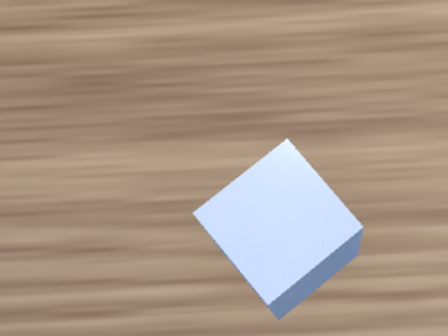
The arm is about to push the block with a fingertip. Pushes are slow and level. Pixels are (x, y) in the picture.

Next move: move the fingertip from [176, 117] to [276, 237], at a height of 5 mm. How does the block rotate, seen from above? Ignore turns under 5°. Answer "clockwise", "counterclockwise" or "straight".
straight
